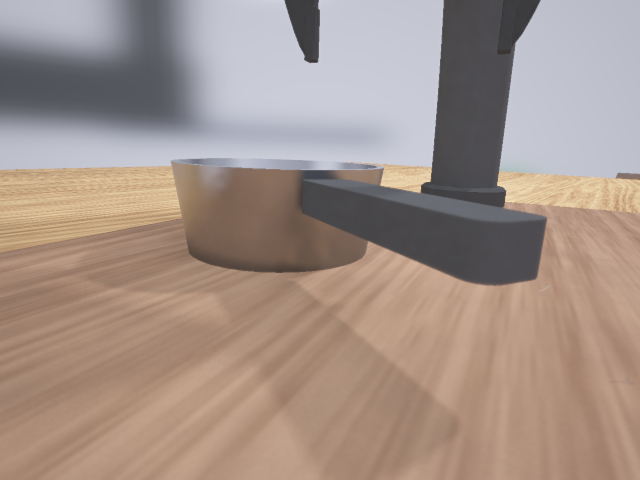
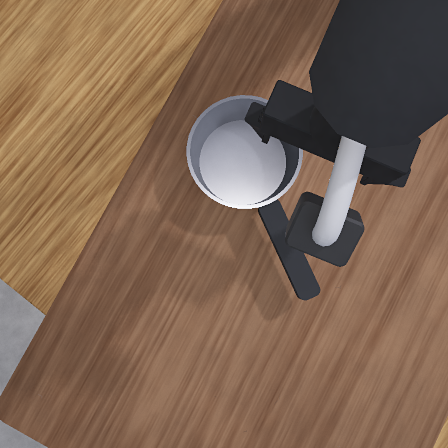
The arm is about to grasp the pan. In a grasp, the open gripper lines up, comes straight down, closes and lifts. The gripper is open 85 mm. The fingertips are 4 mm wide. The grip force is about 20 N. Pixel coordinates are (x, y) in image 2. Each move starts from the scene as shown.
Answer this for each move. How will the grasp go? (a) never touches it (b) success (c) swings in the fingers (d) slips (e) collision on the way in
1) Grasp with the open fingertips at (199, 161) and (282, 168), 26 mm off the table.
e
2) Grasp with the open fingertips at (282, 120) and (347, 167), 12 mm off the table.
e
